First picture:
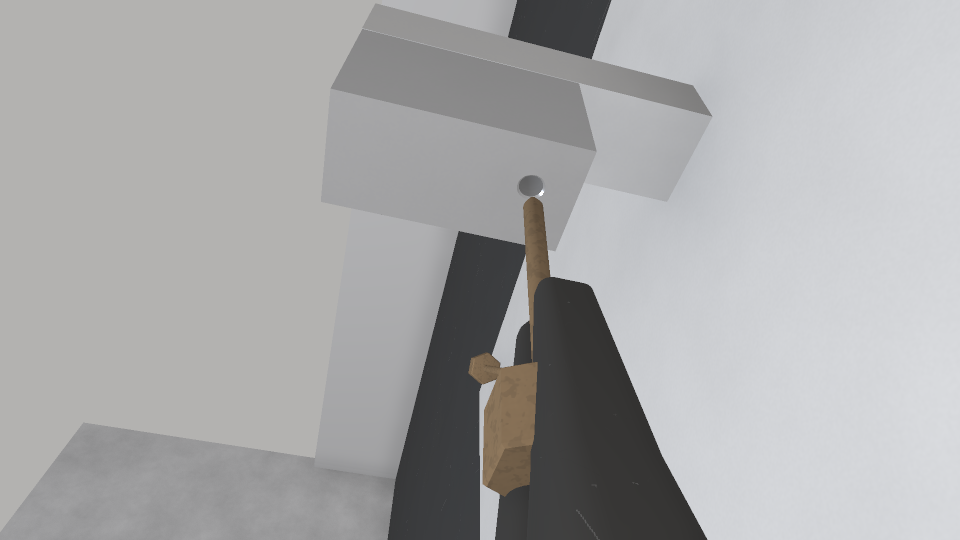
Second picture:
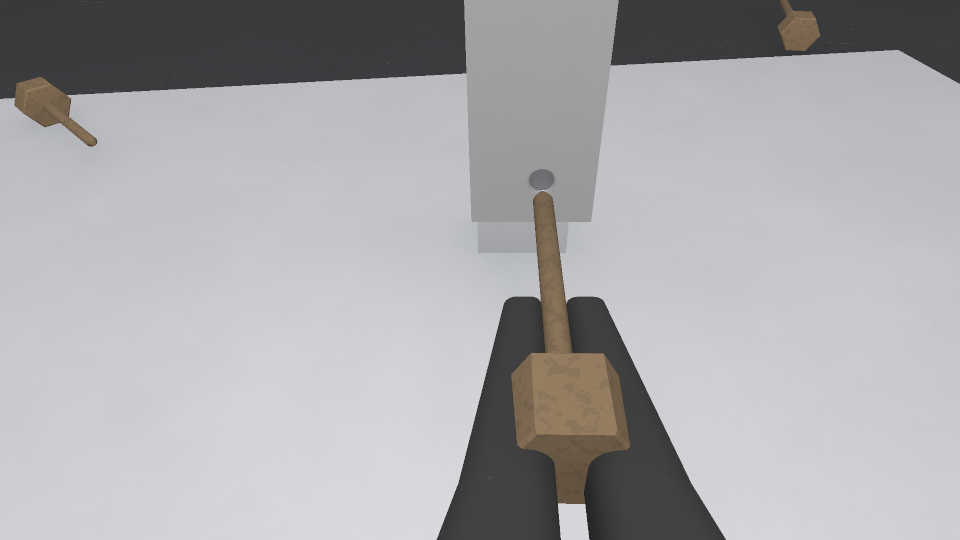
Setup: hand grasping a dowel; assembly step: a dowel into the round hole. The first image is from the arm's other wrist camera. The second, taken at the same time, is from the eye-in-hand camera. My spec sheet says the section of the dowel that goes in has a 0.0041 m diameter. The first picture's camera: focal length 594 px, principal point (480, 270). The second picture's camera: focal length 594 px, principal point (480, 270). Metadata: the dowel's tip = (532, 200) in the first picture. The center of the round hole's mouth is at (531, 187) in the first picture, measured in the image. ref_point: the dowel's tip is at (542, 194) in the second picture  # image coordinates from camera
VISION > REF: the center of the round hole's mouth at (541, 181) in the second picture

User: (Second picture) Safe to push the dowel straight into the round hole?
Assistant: Yes. It's lined up and straight, so slide it straight in.
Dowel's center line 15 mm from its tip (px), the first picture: (536, 244)
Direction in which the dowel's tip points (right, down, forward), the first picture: [0.02, -0.64, 0.77]
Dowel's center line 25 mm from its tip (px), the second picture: (550, 272)
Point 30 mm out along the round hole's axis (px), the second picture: (551, 272)
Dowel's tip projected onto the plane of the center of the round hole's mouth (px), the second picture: (541, 182)
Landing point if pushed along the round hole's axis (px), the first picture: (531, 187)
